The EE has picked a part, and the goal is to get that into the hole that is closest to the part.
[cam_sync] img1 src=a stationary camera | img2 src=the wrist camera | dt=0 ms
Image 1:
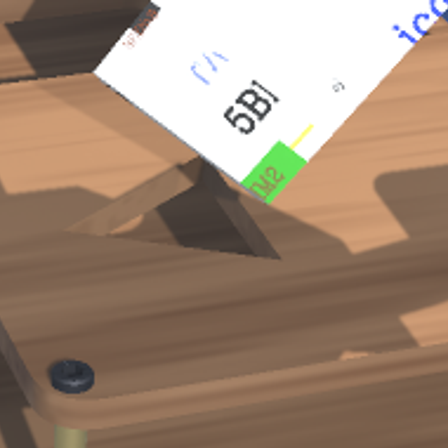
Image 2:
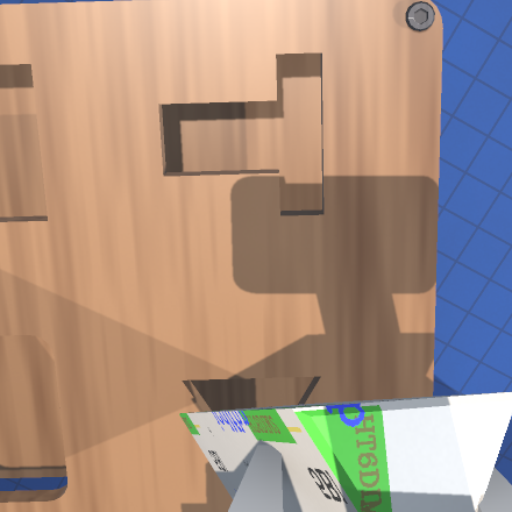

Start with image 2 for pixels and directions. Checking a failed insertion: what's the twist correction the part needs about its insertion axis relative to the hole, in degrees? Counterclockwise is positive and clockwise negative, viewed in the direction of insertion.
2°
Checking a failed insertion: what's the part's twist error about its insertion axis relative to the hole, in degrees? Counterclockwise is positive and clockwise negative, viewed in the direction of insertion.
-2°
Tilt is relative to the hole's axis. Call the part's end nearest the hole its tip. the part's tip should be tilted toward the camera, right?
yes
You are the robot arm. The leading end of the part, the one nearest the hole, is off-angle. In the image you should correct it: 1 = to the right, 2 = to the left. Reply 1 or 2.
1
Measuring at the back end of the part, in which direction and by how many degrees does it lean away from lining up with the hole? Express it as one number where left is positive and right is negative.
-15°
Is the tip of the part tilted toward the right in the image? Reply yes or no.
no
